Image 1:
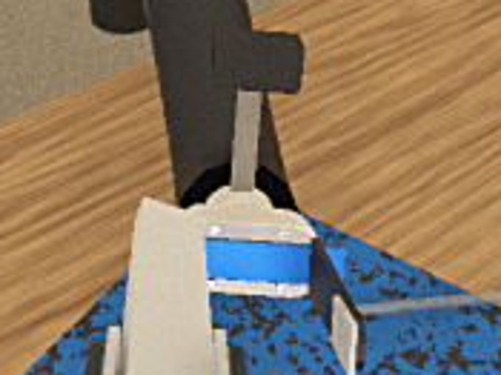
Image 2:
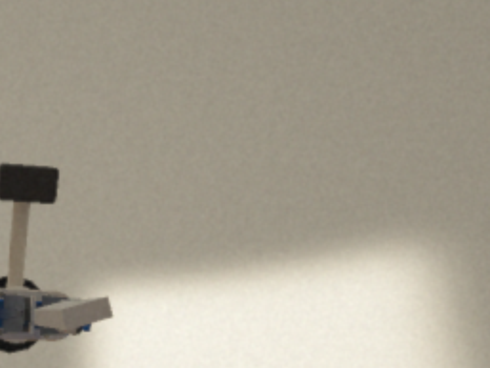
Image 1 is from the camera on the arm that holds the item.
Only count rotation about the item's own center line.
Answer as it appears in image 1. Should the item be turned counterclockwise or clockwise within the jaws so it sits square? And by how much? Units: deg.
18° counterclockwise
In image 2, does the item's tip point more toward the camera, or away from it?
toward
